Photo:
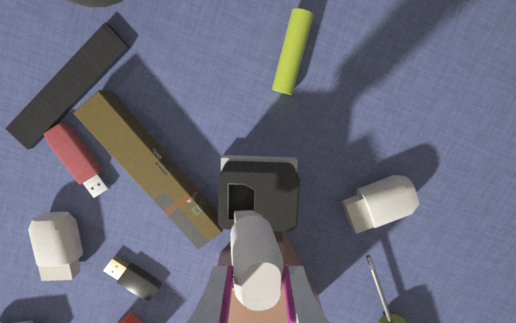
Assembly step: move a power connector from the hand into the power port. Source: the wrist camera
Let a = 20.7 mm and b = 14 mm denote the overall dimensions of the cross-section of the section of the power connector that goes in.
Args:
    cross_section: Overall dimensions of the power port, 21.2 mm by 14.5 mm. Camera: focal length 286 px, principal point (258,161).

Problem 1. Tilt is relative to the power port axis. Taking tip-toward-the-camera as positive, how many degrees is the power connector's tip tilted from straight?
1.9 degrees

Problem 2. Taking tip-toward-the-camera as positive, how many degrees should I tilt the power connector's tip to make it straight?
-1.9 degrees

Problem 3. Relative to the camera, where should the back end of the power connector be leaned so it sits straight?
Toward the camera

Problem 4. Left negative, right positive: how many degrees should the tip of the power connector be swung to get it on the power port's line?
8.1°

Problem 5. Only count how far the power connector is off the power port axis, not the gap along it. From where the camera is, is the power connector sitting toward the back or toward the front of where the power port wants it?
back

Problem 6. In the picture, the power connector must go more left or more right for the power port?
More left
